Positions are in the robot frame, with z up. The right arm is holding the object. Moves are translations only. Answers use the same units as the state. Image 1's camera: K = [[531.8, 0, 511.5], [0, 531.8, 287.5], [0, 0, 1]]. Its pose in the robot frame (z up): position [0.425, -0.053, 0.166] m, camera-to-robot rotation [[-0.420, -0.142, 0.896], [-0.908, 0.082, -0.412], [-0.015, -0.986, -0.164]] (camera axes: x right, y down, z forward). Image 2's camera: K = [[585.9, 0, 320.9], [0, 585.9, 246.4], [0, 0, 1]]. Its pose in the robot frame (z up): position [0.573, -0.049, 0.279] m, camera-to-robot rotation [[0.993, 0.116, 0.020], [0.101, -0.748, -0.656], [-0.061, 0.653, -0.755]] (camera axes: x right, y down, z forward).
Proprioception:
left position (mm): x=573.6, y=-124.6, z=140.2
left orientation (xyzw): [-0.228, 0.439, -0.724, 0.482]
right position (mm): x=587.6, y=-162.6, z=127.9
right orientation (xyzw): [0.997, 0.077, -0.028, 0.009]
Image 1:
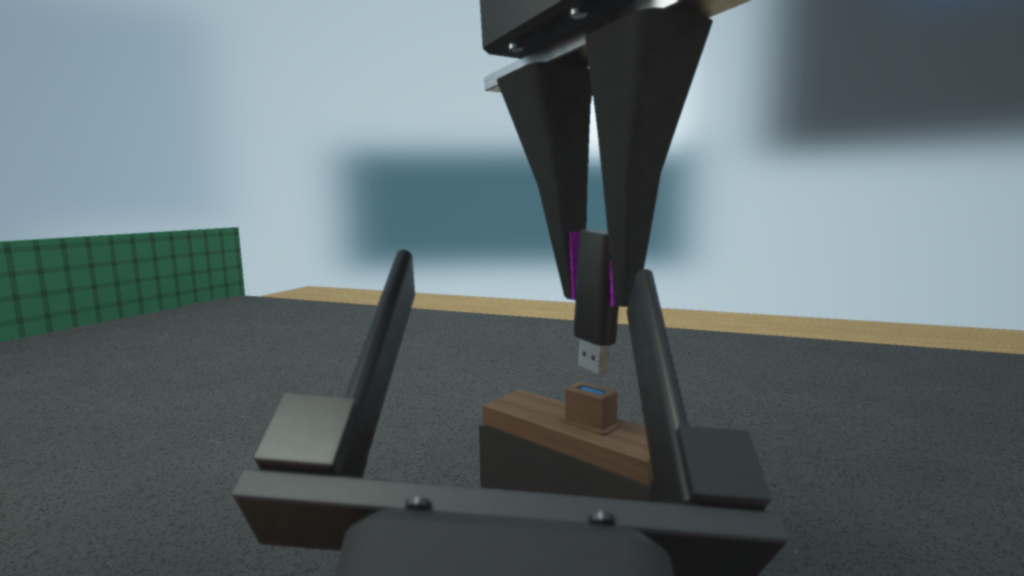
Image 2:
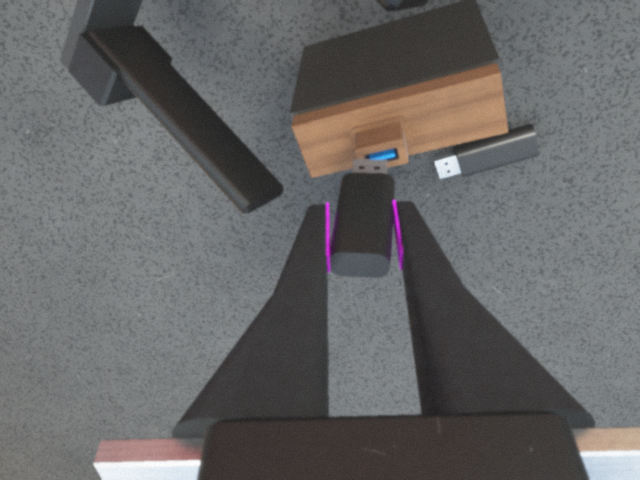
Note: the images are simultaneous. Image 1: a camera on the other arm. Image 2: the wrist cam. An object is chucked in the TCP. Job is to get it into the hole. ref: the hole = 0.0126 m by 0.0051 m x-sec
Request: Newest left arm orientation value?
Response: [-0.228, 0.439, -0.724, 0.482]
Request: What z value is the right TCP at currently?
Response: 127.9
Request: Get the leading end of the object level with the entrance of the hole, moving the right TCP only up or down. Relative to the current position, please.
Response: x=0.0, y=0.0, z=-10.1
